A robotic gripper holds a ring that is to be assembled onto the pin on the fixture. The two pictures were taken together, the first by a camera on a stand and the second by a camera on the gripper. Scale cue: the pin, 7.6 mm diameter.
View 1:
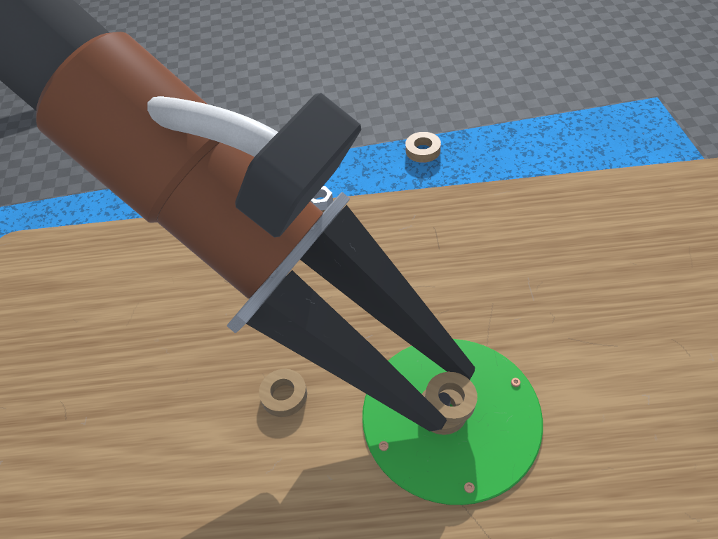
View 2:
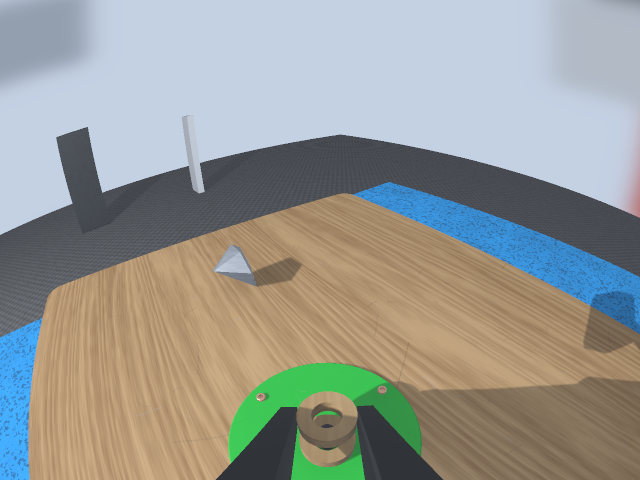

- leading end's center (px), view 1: (449, 401)

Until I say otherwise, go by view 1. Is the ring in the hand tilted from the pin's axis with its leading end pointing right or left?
left
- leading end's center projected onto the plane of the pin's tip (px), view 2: (327, 424)

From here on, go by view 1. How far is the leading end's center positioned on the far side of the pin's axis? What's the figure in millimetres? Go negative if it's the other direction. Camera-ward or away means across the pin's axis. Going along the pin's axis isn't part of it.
-1.6

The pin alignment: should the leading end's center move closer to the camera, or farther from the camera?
farther
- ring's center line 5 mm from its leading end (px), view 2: (327, 417)
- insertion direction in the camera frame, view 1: [0.07, 0.62, 0.78]
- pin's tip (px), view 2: (327, 431)
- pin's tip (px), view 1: (443, 398)
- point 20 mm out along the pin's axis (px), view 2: (326, 411)
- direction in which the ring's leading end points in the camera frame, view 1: [0.01, 0.61, 0.79]
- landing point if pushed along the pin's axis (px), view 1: (449, 402)
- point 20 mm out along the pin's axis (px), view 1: (444, 380)
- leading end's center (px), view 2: (327, 423)
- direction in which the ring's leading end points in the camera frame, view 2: [0.05, 0.91, 0.42]
